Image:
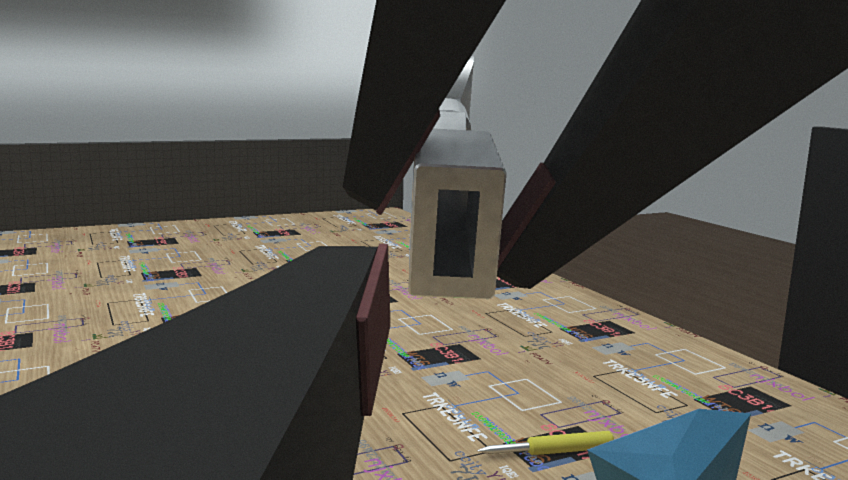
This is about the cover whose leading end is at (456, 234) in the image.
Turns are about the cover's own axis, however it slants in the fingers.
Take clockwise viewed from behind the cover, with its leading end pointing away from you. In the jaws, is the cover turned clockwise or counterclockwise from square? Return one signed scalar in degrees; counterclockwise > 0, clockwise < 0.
-27
